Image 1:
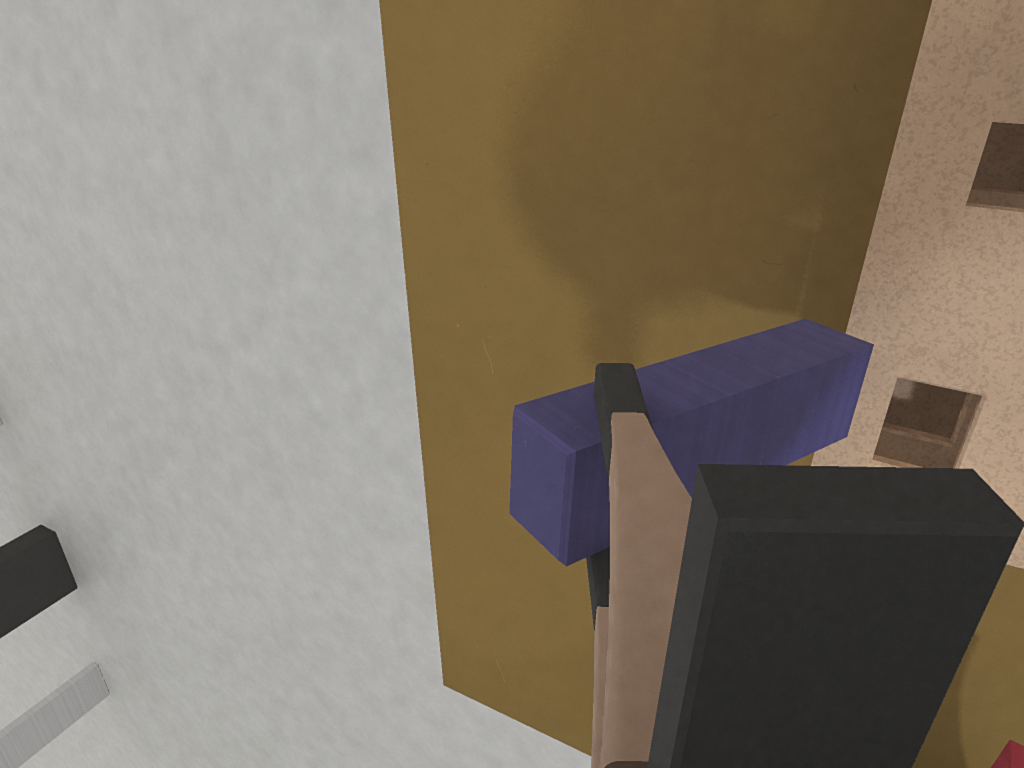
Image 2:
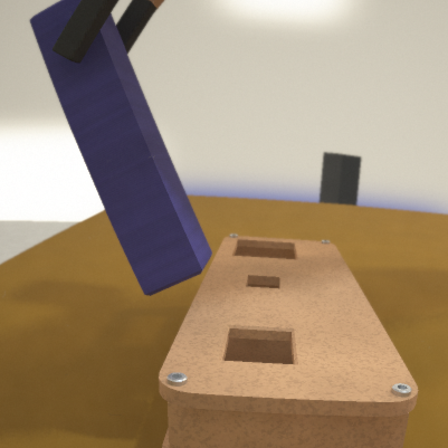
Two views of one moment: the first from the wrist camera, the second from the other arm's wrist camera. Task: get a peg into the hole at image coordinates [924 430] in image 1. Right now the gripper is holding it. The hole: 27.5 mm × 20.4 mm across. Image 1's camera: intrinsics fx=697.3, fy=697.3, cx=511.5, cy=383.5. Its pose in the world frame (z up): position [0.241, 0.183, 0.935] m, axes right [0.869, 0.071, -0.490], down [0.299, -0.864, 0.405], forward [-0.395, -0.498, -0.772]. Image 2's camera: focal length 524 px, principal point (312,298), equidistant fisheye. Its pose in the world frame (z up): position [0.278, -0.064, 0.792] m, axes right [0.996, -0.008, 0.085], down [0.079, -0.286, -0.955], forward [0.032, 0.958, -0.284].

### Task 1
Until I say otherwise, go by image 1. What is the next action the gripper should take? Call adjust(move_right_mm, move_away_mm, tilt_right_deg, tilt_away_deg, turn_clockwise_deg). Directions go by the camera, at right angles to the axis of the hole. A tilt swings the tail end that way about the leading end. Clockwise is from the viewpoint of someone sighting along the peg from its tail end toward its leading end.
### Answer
adjust(25.3, 18.8, 27, 4, 0)
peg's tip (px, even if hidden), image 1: (828,376)
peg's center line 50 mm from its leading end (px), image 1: (699,425)
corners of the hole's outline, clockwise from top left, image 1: (897,378), (982,397), (950,481), (871,461)
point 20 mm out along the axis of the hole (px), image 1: (921,466)
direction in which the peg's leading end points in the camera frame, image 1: [0.83, -0.23, 0.51]
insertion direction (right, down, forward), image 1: [0.49, -0.40, 0.77]
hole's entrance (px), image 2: (259,343)
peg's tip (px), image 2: (182,275)
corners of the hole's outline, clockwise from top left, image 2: (229,325), (291,329), (294,363), (222,359)
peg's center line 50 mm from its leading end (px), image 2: (119,135)
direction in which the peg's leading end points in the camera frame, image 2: [0.37, 0.89, 0.27]
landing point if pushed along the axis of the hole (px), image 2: (181,319)
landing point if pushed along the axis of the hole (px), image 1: (836,355)
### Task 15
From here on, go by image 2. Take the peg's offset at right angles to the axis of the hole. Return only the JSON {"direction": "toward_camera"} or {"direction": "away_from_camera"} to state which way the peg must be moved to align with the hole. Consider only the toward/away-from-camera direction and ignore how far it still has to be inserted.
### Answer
{"direction": "toward_camera"}
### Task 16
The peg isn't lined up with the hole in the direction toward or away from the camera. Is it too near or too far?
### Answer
Too far
